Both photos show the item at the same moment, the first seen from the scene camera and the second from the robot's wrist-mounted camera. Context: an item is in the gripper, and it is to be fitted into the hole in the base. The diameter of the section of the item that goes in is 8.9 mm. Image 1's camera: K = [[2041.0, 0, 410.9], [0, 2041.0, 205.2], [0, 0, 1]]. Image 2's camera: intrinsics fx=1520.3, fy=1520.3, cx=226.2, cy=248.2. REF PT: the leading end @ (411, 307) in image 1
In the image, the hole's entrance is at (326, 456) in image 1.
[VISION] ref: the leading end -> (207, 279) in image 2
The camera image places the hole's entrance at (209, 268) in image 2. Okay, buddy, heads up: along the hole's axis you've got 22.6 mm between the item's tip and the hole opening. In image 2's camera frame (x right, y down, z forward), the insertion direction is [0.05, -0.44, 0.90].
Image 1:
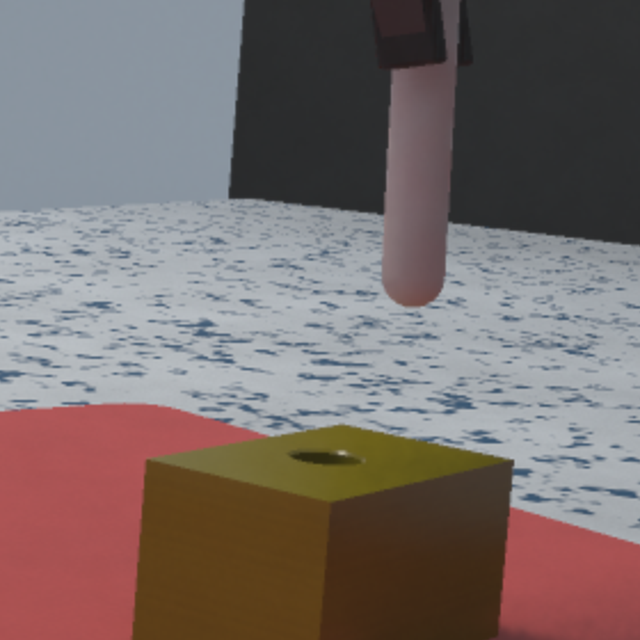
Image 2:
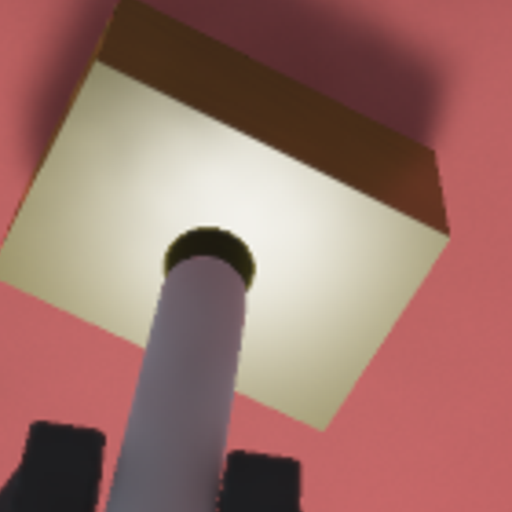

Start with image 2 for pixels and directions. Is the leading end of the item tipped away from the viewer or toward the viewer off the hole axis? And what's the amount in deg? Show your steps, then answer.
If it were straight, the item would be seen about 28° from end-on
It's seen about 30° from end-on
Its rear end leans 30 - 28 = 2° away from the viewer, so its leading end points toward the viewer
So: 2° toward
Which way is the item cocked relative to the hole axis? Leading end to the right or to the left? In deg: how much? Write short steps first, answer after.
Leading end at (207, 279)
30 mm back along its center line: (173, 450)
If it were straight, that would be at (184, 440)
The difference has a component of 10.0 px to the left
At about 11.64 px/mm, that's 10.0 / 11.64 = 0.9 mm
Its rear end leans asin(0.9 / 30) = 2° that way, so its leading end points to the right
So: 2° right
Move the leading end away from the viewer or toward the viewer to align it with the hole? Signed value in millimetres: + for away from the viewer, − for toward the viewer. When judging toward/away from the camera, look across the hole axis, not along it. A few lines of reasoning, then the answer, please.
Image 2: leading end at (207, 279), hole at (209, 268)
Image 1: leading end at (411, 307), hole at (326, 456)
Let g be the gap along the axis, d the offset away from image 2's camera, and s the offset to the right in image 2
s ≈ 0.0 mm
In image 2 it looks 1.1 mm out along the axis: 0.46 g + 0.89 d = 1.1
In image 1 it looks 21.6 mm out along the axis: 0.98 g + 0.05 d - 0.19 s = 21.6
Solving: g = 22.6 mm, d = -10.4 mm
So: 10.4
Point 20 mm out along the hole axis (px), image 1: (338, 317)
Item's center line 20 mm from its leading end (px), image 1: (419, 164)
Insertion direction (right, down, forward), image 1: [-0.09, 0.99, 0.07]
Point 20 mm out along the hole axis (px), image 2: (197, 352)
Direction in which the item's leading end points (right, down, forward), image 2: [0.09, -0.47, 0.88]
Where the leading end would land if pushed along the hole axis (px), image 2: (220, 190)
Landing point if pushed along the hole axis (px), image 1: (397, 466)
